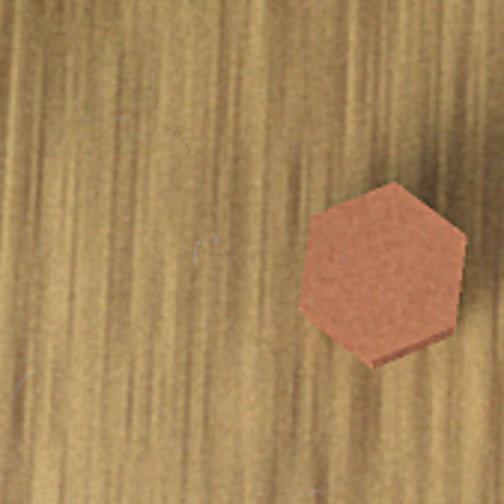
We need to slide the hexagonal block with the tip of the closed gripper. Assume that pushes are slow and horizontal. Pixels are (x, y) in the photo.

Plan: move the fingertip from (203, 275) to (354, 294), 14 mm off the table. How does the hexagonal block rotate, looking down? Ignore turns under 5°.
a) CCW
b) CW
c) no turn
a
